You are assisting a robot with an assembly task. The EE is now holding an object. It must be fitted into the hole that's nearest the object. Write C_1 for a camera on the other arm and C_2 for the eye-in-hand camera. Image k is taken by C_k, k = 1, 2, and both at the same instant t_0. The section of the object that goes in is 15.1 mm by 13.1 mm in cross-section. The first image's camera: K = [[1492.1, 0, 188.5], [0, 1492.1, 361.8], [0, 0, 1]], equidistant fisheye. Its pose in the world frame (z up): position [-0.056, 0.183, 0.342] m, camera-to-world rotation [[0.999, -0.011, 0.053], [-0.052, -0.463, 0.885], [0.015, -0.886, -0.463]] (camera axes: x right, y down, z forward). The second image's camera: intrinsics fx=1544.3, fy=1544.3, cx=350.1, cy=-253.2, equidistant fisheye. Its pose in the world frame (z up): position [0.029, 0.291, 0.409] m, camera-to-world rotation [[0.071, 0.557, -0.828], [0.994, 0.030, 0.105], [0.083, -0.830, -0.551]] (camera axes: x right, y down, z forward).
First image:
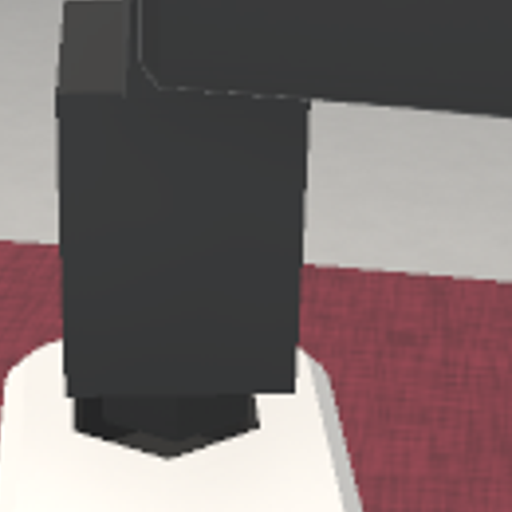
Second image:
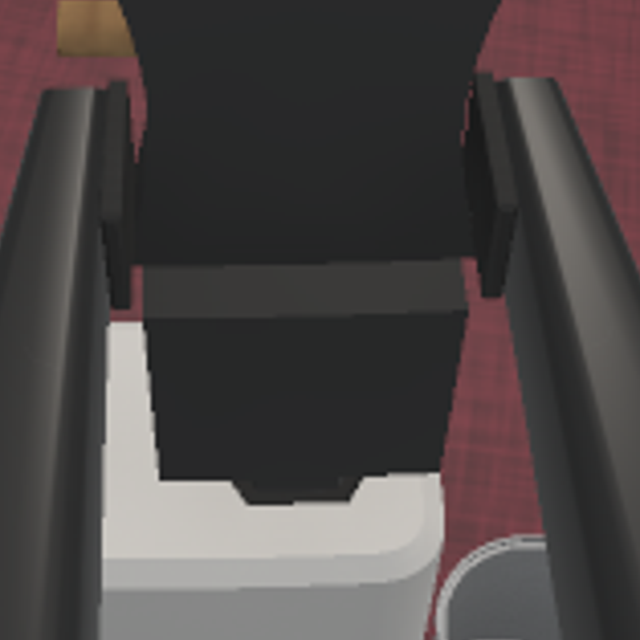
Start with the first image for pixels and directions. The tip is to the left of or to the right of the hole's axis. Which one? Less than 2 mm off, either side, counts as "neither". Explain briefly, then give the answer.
Tip at [173, 400], hole at [164, 401]
Gap along the axis ≈ 0.2 mm
Pushed straight in, it lands at [173, 401]
Its miss has a component of 8.4 px right
Scale that way ≈ 10.87 px/mm
Offset = 8.4 / 10.87 = 0.8 mm
Final answer: neither
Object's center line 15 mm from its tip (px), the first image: [174, 252]
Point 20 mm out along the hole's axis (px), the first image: [166, 202]
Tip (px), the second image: [293, 436]
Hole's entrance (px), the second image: [294, 431]
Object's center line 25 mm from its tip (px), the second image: [298, 289]
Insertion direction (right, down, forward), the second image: [-0.04, 0.83, 0.55]
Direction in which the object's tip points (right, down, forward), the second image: [-0.04, 0.83, 0.55]
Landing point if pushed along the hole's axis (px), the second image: [293, 437]

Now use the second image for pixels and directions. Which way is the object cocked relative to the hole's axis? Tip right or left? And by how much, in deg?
0°
